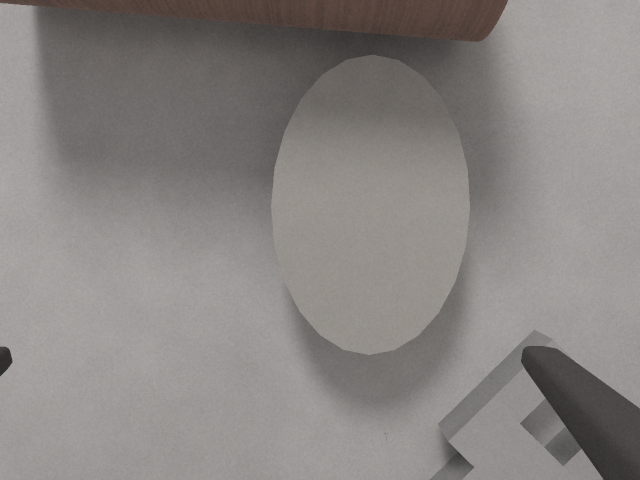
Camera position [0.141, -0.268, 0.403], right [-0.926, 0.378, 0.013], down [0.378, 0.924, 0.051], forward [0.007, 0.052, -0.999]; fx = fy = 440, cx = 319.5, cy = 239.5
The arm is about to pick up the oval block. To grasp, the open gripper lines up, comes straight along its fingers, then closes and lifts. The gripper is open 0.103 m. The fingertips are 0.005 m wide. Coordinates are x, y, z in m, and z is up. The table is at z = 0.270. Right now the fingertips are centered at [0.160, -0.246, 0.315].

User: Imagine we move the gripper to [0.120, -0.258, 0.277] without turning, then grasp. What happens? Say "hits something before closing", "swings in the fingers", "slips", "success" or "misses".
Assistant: success

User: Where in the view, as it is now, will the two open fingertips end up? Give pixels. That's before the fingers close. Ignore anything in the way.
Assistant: [214, 222] and [573, 223]

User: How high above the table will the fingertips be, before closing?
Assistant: 0.007 m

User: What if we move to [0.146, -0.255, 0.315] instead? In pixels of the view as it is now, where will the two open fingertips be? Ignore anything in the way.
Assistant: [56, 287] and [569, 288]
